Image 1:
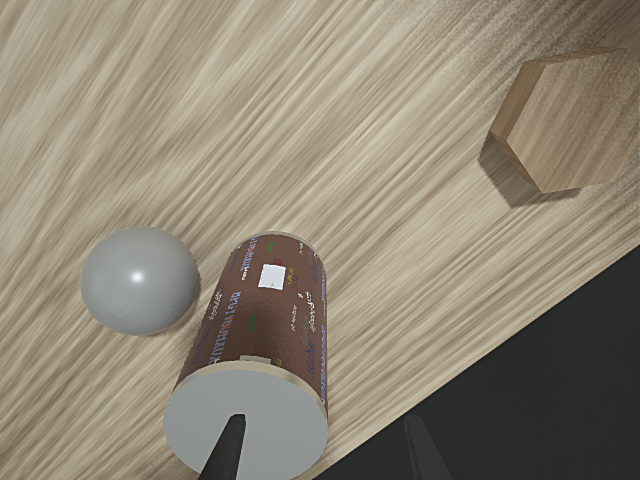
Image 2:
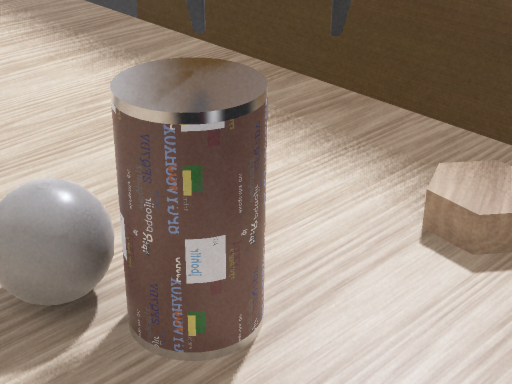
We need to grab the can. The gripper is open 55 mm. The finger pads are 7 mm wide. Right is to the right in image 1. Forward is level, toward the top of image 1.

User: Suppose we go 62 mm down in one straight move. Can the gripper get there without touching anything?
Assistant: No
